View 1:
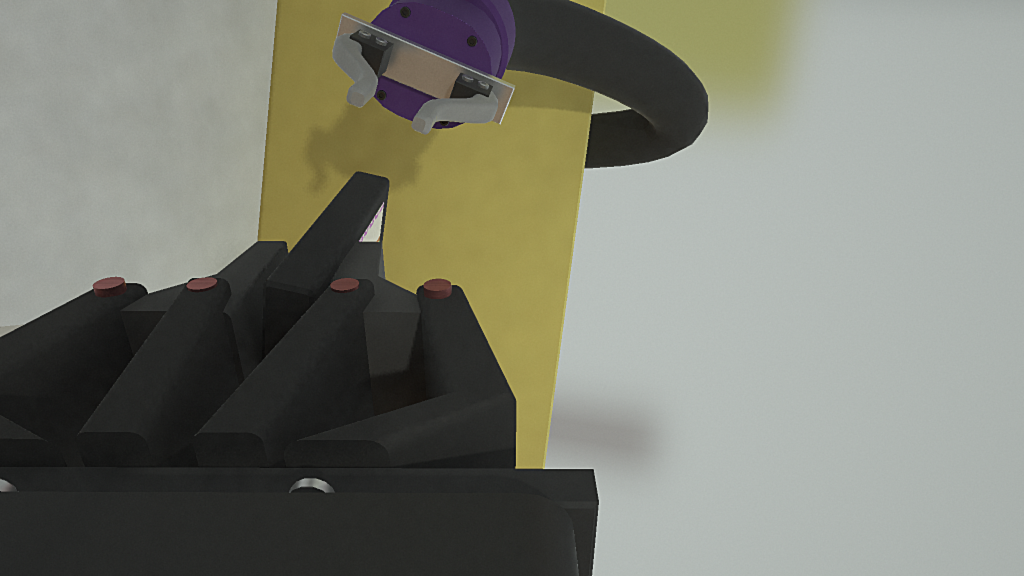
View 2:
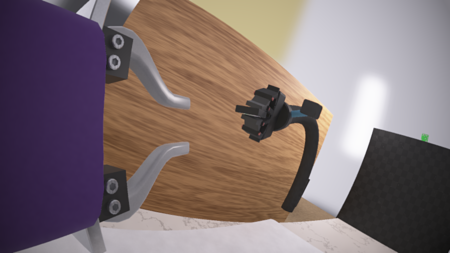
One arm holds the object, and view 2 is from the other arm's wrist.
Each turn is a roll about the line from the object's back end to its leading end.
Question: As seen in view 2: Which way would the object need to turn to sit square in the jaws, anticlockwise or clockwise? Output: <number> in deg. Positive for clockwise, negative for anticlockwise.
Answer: 11.6
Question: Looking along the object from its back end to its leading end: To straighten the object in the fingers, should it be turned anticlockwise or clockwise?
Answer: anticlockwise
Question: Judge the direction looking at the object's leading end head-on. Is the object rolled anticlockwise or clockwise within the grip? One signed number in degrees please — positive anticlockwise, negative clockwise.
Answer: 11.6
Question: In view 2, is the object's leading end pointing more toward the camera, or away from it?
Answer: toward
